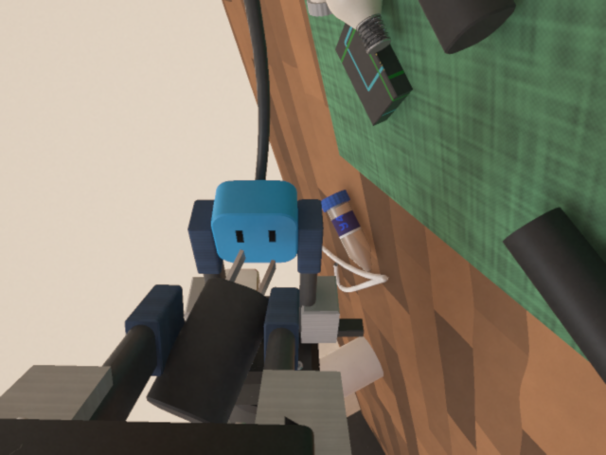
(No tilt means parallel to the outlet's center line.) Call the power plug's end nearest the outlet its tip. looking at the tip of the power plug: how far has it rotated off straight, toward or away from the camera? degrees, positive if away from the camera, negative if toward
-9°
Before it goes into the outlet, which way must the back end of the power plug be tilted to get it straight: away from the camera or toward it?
The back end must be tilted 9° toward the camera.
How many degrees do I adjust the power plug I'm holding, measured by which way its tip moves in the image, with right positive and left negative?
-20°
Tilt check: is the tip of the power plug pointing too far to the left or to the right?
right
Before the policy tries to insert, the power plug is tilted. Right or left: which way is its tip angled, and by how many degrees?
Right, 20 degrees
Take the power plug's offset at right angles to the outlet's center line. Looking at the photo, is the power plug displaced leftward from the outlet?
No
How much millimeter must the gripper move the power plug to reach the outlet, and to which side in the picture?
1.5 mm to the left
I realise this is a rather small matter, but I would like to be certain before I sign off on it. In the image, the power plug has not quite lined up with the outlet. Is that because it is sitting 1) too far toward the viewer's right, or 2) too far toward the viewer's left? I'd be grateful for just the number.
1
